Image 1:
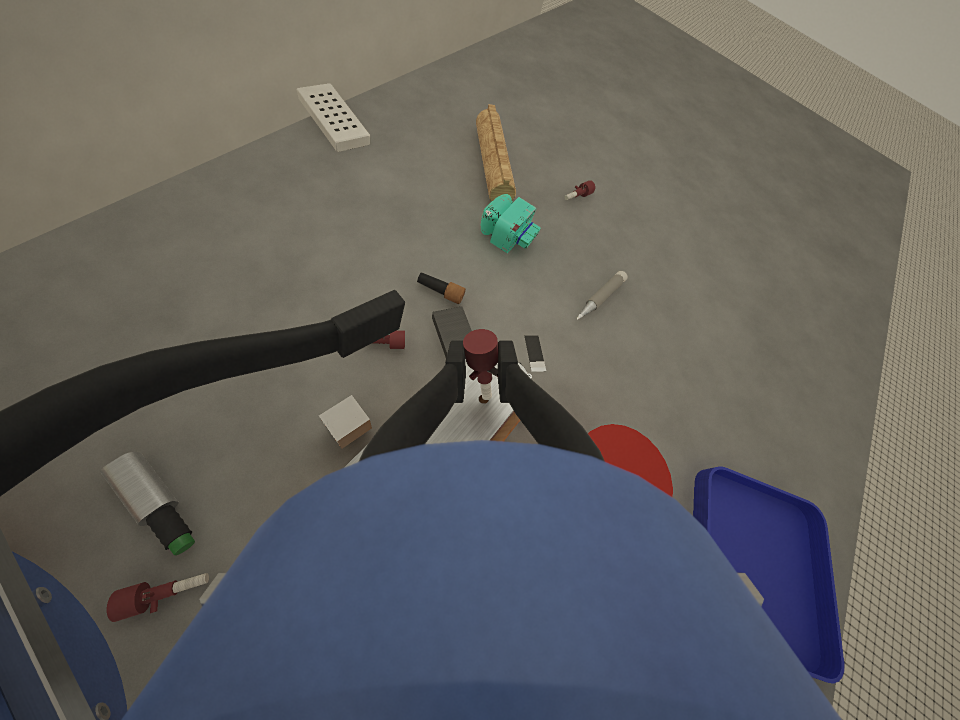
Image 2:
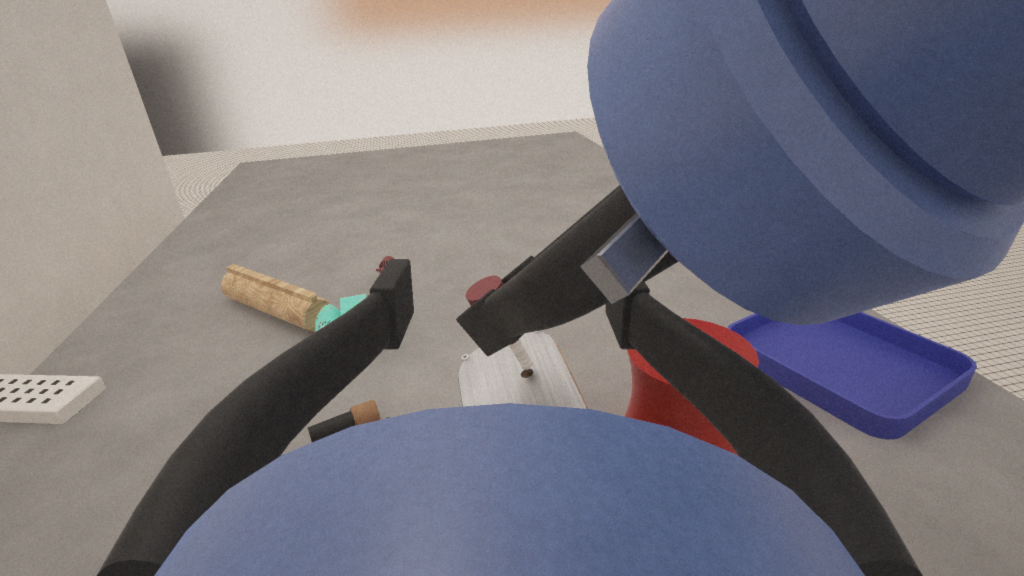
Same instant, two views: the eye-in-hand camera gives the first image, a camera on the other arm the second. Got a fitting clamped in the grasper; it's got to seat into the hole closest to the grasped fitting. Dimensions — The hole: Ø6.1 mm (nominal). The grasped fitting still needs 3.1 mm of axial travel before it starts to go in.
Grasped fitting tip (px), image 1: (487, 396)
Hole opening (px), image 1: (483, 398)
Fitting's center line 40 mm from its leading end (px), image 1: (481, 347)
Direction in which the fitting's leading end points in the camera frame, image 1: [0.08, 0.65, 0.76]
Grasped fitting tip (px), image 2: (527, 365)
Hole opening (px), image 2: (527, 373)
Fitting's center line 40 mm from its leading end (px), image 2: (487, 295)
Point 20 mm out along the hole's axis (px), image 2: (513, 338)
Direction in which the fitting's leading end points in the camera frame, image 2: [0.42, 0.78, 0.46]
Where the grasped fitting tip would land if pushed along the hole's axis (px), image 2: (529, 370)
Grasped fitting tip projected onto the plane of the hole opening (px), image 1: (486, 398)
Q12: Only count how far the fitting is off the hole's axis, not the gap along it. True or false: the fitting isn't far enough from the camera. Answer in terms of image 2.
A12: False
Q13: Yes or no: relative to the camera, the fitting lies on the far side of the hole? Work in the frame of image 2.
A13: Yes
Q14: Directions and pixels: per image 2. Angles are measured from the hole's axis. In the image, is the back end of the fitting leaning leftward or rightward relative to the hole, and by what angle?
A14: Leftward, 7.3°
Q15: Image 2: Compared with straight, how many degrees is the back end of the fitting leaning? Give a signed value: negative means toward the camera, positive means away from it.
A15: +1.8°
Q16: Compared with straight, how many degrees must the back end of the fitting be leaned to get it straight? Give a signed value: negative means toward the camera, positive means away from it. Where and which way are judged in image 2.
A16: -1.8°
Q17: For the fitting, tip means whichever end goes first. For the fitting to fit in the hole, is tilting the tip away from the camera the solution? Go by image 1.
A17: Yes
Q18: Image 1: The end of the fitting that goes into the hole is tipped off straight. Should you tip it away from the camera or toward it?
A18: away
